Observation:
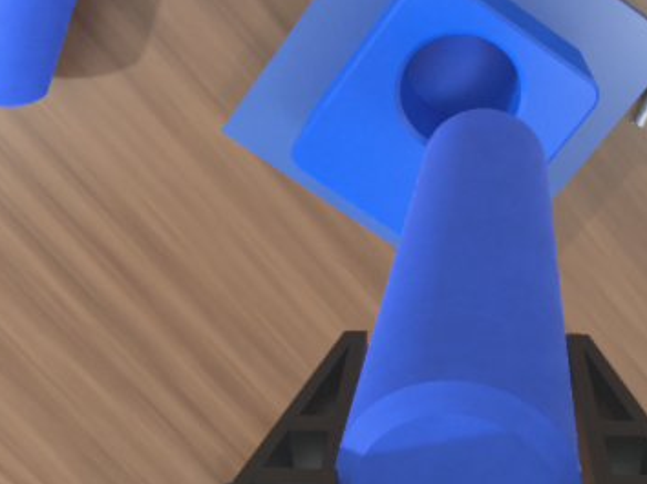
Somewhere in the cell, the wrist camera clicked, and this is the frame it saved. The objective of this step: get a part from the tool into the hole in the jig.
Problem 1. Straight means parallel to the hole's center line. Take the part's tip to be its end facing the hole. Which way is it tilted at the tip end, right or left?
right
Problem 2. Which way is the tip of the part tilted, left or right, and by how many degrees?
Right, 3 degrees
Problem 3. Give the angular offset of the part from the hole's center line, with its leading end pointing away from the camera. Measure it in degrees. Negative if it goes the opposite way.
2
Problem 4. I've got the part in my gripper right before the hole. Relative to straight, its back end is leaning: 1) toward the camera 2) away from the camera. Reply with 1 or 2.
1
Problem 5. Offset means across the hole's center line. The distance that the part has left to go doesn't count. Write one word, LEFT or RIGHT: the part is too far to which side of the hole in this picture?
RIGHT
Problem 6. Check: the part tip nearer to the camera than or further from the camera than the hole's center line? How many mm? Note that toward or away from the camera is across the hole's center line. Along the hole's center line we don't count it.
5 mm further
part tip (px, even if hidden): (485, 163)
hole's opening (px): (460, 94)
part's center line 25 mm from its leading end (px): (480, 223)
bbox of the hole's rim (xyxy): [399, 35, 521, 151]
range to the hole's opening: 17.7 cm
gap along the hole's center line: 26 mm
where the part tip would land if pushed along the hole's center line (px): (482, 114)
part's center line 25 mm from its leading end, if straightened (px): (488, 227)
